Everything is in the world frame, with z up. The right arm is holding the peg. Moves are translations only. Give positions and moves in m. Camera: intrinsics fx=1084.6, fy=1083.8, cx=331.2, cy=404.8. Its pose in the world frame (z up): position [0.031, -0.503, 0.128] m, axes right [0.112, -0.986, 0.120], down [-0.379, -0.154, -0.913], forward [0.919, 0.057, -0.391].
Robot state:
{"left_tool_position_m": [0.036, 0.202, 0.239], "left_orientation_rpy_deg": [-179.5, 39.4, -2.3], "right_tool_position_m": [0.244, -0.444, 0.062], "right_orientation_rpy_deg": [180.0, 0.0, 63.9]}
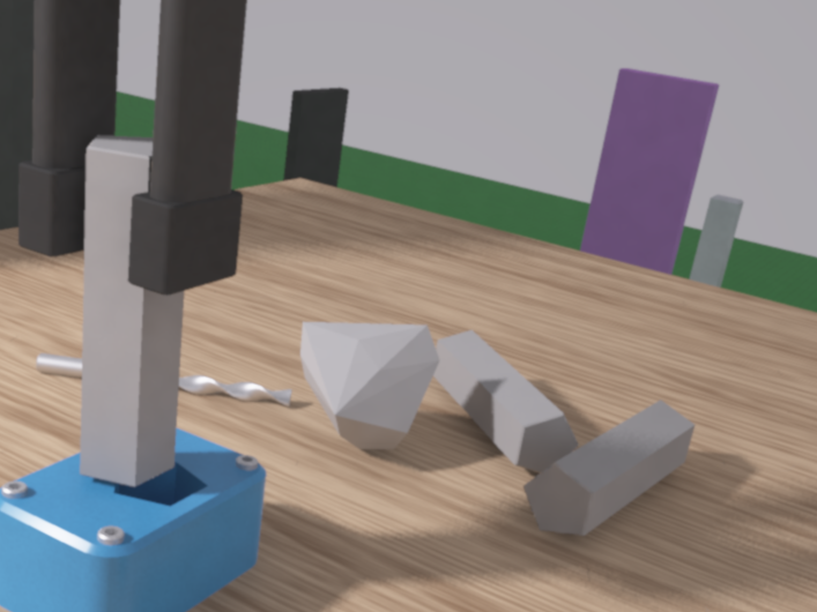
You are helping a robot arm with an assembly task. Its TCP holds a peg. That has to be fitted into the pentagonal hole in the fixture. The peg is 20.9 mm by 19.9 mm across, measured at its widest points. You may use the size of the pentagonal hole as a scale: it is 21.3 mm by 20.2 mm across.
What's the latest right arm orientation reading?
[180.0, 0.0, 63.9]
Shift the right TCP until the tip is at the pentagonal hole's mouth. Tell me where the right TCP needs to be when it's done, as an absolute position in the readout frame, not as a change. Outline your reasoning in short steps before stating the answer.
Now at [0.244, -0.444, 0.062]
Move by [-0.002, -0.008, -0.002]
x: 0.244 - 0.002 = 0.242
y: -0.444 - 0.008 = -0.452
z: 0.062 - 0.002 = 0.060
=> [0.242, -0.452, 0.060]
